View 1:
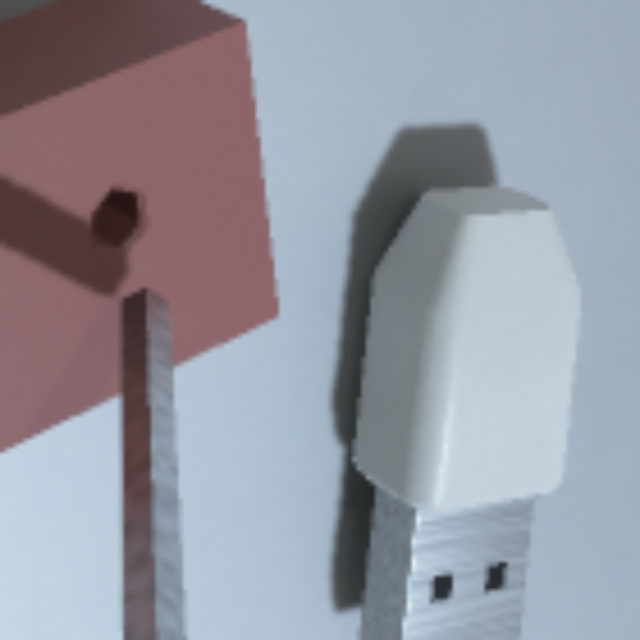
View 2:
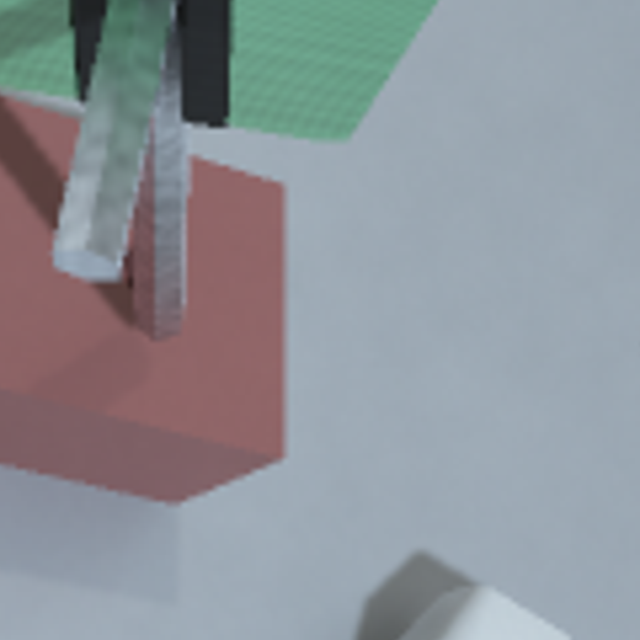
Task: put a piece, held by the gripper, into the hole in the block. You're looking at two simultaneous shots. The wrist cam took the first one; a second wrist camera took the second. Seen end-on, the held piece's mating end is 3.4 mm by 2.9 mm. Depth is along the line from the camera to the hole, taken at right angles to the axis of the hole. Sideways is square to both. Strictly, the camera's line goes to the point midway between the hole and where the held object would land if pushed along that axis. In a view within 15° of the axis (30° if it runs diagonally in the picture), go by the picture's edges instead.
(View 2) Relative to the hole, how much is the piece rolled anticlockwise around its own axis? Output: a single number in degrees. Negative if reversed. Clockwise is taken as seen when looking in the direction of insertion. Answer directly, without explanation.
-9
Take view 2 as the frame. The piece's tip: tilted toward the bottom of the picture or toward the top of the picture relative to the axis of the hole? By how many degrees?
19° down
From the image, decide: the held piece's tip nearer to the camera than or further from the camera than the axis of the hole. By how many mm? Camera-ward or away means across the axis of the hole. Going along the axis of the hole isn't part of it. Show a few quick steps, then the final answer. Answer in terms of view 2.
View 2: tip at (160, 318), hole at (146, 268)
View 1: tip at (144, 312), hole at (119, 220)
Let g be the gap along the axis, d the offset away from view 2's camera, and s the offset downward in view 2
s ≈ 3.2 mm
In view 2 it looks -0.8 mm out along the axis: 0.63 g + 0.77 d - 0.01 s = -0.8
In view 1 it looks 3.7 mm across the axis (down is positive): -0.99 d + 0.17 s = 3.7
Solving: g = 2.7 mm, d = -3.2 mm
=> 3.2 mm nearer
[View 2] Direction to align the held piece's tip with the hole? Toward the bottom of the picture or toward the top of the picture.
Up
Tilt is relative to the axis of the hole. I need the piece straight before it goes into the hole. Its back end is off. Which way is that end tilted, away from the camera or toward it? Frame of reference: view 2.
Toward the camera.
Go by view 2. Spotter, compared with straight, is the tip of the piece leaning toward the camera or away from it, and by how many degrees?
Away from the camera, 28°
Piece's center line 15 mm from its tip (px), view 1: (148, 459)
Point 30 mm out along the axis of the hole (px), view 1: (453, 424)
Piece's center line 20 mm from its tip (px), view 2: (160, 187)
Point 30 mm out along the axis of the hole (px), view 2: (442, 104)
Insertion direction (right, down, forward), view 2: [-0.56, 0.38, 0.73]
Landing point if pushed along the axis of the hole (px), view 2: (136, 331)
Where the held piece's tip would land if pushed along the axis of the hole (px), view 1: (119, 295)
